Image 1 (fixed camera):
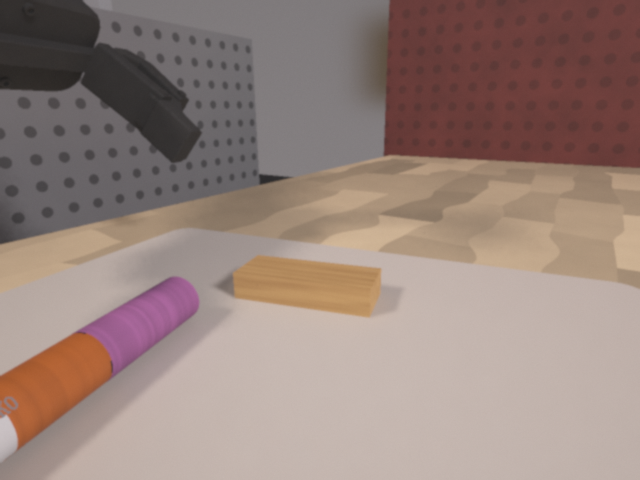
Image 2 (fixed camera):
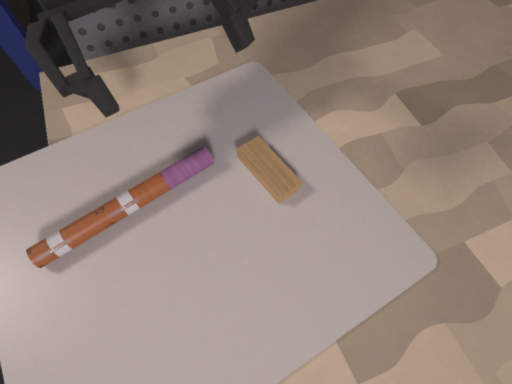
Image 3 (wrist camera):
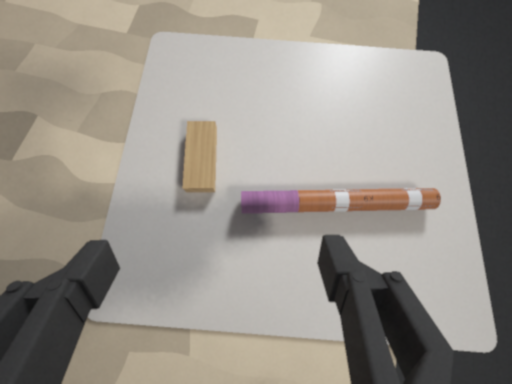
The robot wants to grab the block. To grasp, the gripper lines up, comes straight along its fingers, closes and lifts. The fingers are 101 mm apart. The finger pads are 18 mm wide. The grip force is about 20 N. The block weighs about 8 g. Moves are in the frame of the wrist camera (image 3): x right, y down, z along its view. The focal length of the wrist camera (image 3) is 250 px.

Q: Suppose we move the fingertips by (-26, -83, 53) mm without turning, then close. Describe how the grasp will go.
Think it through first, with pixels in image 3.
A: Open fingertips: (120, 117) and (263, 115)
Their height above the table: 28 mm
Way in: clear.
Between the pads: nothing. They close 13 mm to the side of it.
Answer: The fingers miss it, and close on air.

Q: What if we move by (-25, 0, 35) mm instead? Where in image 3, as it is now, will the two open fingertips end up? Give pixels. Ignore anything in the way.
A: (107, 240) and (266, 237)

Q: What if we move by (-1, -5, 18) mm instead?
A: (131, 237) and (309, 233)
